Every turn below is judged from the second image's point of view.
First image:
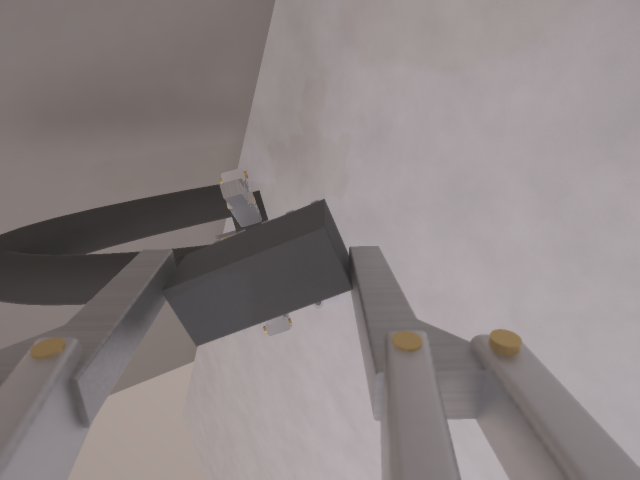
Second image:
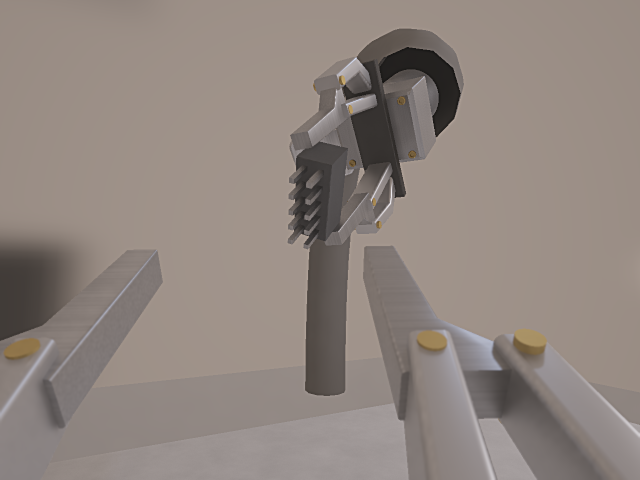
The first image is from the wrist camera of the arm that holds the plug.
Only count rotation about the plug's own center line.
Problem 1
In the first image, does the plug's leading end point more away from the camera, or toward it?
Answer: away

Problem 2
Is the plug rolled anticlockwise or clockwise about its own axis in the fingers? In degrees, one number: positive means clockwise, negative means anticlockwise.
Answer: 22

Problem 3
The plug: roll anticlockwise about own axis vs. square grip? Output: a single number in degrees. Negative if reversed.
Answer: -22
